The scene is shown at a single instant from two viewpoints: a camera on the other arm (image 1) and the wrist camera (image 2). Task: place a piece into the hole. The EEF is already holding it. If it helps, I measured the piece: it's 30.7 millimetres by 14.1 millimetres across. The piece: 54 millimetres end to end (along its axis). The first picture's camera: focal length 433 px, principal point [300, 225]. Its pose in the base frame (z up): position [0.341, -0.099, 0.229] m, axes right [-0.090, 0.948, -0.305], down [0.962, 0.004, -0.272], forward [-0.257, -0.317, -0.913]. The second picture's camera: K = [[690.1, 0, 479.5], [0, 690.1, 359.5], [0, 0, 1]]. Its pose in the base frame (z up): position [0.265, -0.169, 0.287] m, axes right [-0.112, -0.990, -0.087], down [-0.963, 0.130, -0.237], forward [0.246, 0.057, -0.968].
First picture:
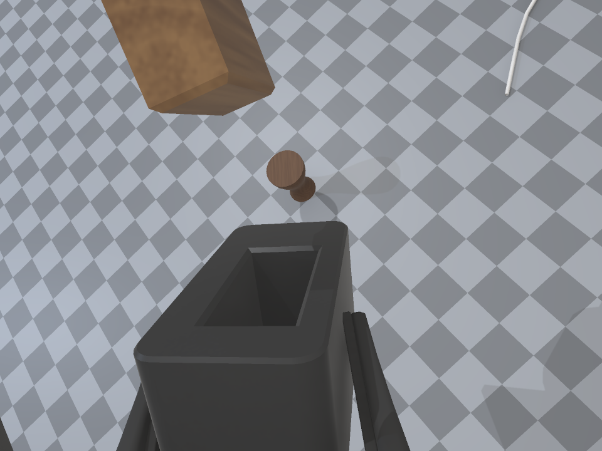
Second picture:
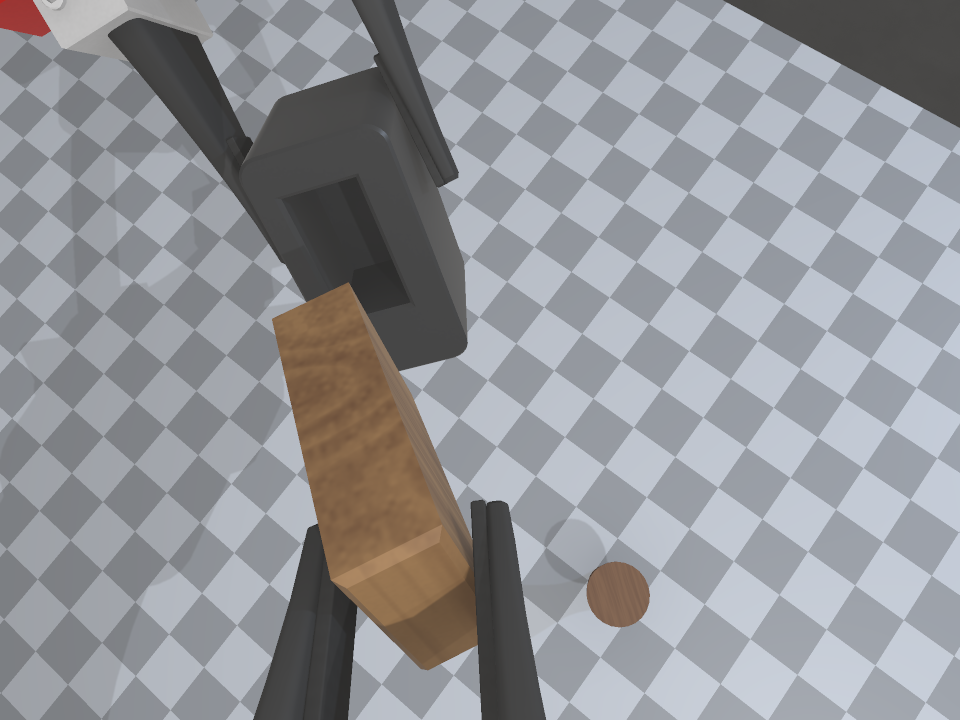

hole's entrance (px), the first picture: [268, 279]
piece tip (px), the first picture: [224, 102]
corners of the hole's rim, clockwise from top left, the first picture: [250, 249], [318, 246], [294, 322], [200, 323]
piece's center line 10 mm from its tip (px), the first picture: [203, 49]
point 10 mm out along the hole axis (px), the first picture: [262, 235]
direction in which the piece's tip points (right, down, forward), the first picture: [0.36, 0.92, 0.16]
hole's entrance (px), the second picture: [349, 256]
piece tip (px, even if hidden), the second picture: [346, 355]
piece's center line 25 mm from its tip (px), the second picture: [379, 453]
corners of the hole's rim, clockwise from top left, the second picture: [280, 201], [355, 178], [410, 304], [344, 322]
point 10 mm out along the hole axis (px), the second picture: [344, 280]
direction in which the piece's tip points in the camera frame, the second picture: [-0.34, -0.62, 0.70]
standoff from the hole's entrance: 36 mm
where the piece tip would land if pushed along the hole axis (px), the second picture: [364, 252]
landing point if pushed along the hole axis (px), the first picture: [252, 279]

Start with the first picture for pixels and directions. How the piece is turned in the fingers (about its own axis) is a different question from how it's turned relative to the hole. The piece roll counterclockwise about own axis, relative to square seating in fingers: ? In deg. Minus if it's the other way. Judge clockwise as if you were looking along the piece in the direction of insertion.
9

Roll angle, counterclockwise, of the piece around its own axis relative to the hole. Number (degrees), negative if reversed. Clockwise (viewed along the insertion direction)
1

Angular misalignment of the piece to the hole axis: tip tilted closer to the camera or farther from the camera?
closer

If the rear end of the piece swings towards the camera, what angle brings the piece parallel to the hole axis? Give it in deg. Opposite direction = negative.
12

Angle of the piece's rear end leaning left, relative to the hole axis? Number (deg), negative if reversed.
14

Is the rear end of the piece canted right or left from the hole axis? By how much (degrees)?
14° left

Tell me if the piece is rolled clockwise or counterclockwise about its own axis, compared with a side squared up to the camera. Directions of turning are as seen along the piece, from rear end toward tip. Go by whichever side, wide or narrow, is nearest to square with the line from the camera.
clockwise

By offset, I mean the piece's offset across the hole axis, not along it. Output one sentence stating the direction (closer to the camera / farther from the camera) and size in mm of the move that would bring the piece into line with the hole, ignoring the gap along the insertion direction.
Move it 1 mm closer to the camera.
